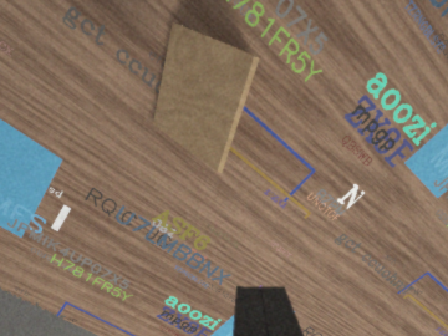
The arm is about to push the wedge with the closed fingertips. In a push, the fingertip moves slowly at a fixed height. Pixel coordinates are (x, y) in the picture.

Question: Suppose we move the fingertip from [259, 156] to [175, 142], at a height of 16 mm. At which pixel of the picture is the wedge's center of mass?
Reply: [209, 98]

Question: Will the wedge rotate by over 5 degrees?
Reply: Yes
